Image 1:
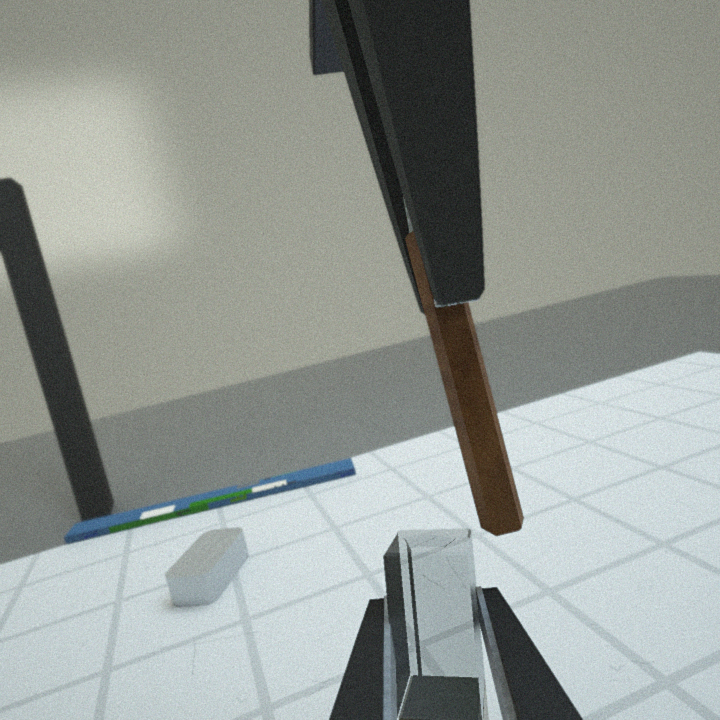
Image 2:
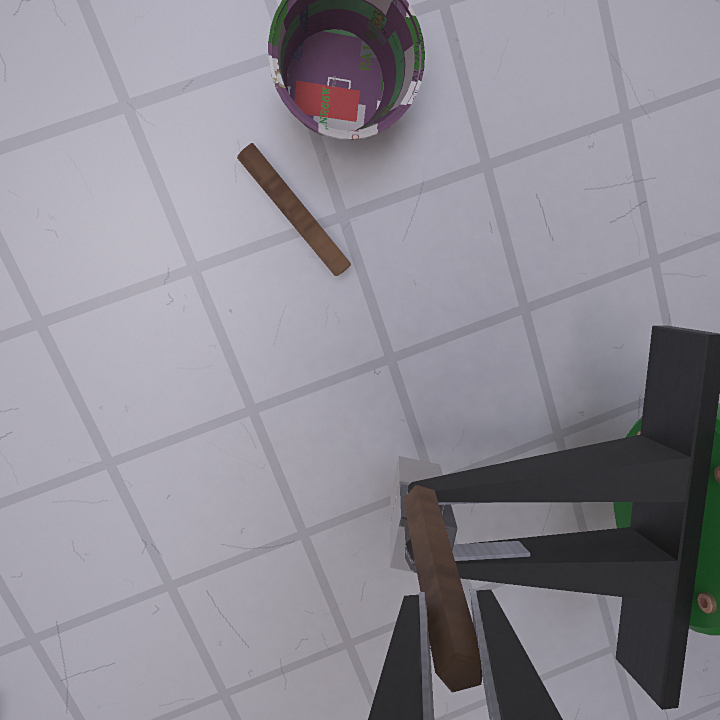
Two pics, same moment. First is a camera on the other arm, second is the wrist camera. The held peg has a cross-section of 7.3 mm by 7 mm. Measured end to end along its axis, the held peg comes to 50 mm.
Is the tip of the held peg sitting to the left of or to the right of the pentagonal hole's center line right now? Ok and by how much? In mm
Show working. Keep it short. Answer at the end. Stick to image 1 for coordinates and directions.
Tip at (504, 528), pentagonal hole at (429, 539)
Gap along the axis ≈ 0.7 mm
Pushed straight in, it lands at (504, 532)
Its miss has a component of 76.1 px to the right
Scale that way ≈ 6.2 px/mm
Offset = 76.1 / 6.2 = 12.3 mm
Answer: Right, 12.3 mm

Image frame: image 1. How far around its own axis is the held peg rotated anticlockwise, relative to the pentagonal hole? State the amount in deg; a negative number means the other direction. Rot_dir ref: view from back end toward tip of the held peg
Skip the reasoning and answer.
10

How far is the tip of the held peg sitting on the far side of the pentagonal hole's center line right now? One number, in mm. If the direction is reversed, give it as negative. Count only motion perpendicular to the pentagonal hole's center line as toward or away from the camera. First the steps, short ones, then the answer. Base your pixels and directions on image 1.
Image 1: tip at (504, 528), pentagonal hole at (429, 539)
Image 2: tip at (420, 497), pentagonal hole at (423, 548)
Let g be the gap along the axis, d the offset away from image 1's camera, and s the offset to the right in image 1
s ≈ 12.3 mm
In image 1 it looks 1.1 mm out along the axis: 0.96 g + 0.28 d - 0.02 s = 1.1
In image 2 it looks 0.6 mm across the axis (right is positive): -0.97 d + 0.24 s = 0.6
Solving: g = 0.7 mm, d = 2.4 mm
Answer: 2.4

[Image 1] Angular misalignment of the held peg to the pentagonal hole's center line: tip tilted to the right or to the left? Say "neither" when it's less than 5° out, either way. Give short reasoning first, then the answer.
Tip at (504, 528)
30 mm back along its center line: (458, 351)
If it were straight, that would be at (487, 346)
The difference has a component of 29.9 px to the left
At about 6.23 px/mm, that's 29.9 / 6.23 = 4.8 mm
Its back end leans asin(4.8 / 30) = 9° that way, so its tip points to the right
Answer: Right

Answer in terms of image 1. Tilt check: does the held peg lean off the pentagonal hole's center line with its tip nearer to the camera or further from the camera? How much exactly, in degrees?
Further, 6°

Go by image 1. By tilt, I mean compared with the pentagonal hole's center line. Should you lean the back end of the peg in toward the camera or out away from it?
away
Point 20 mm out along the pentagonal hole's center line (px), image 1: (418, 417)
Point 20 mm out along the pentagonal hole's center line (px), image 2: (428, 593)
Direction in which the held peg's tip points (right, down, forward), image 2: [-0.02, -0.29, 0.96]
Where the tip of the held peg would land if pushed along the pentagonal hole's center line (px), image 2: (419, 496)

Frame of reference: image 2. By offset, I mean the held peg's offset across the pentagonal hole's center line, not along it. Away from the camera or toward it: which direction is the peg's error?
Toward the camera.

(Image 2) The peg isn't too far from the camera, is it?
No, it isn't.
